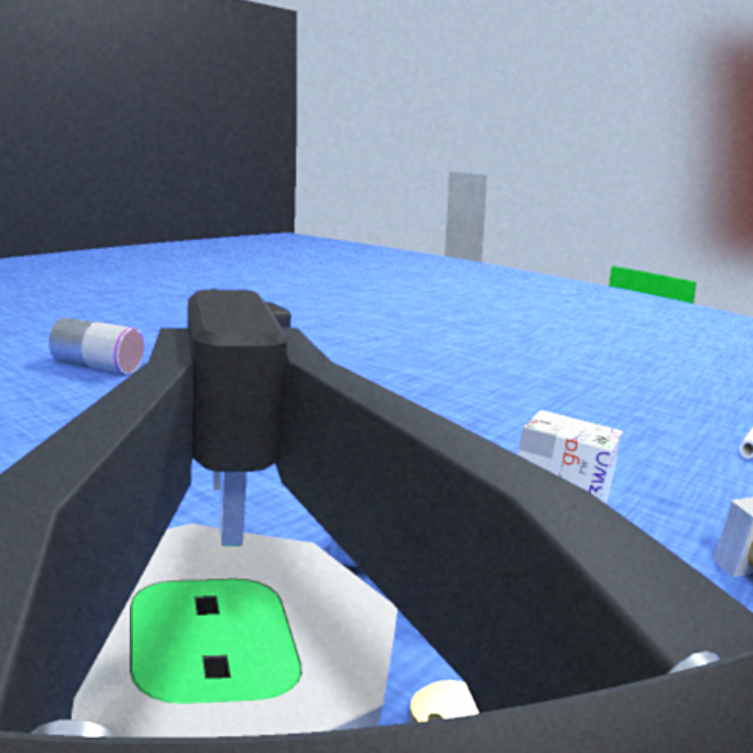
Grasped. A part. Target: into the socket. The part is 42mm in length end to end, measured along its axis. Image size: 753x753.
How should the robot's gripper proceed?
Shift the part 0.2 cm to the left and 0.3 cm toward the viewer. Then slide it straight in.
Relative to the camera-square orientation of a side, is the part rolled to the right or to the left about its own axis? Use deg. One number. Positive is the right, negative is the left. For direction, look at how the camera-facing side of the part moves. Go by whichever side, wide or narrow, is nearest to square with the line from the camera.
6
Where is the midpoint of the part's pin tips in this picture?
[225, 510]
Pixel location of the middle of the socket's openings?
[211, 634]
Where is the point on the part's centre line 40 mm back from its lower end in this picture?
[232, 317]
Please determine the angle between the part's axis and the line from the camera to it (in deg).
60°
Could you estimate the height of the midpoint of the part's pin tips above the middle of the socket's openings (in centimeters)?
3.0 cm
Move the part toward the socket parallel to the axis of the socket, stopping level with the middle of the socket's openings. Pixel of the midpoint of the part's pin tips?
[220, 626]
